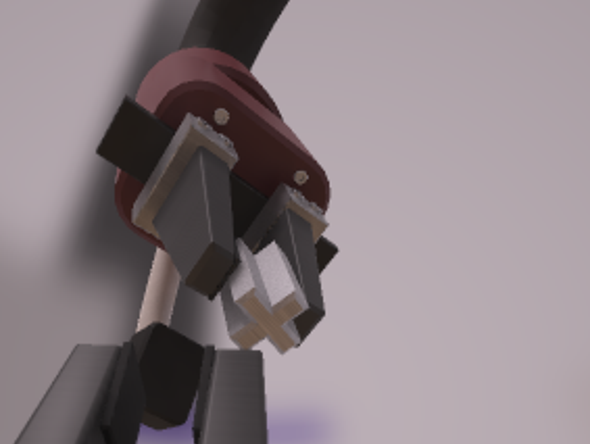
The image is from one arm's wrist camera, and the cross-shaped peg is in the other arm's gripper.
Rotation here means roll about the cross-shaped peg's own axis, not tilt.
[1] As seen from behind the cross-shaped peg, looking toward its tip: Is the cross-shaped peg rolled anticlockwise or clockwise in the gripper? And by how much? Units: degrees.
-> Anticlockwise, 18°
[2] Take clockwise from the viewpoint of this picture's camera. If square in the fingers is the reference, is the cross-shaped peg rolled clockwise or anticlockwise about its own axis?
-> Clockwise
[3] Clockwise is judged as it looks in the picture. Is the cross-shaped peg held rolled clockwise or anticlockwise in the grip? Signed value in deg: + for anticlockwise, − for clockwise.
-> -18
